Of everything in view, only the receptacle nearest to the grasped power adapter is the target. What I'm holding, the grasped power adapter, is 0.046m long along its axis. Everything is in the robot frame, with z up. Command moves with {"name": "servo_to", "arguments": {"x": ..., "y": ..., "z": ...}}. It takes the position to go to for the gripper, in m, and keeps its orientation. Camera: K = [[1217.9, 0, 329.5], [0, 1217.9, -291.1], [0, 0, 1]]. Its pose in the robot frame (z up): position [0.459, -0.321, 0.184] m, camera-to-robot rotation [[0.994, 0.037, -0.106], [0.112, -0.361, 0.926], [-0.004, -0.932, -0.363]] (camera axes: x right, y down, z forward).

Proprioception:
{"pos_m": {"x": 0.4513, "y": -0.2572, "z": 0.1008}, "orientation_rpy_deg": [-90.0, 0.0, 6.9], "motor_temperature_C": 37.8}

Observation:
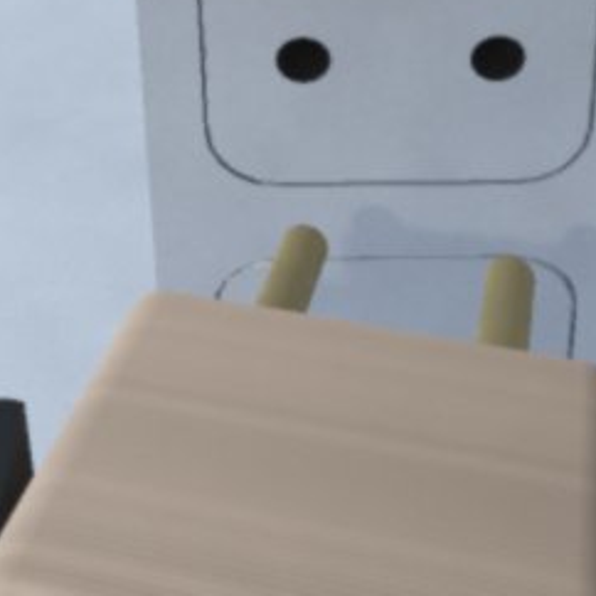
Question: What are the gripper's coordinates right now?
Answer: {"x": 0.4513, "y": -0.2572, "z": 0.1008}
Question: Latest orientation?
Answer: [-90.0, 0.0, 6.9]
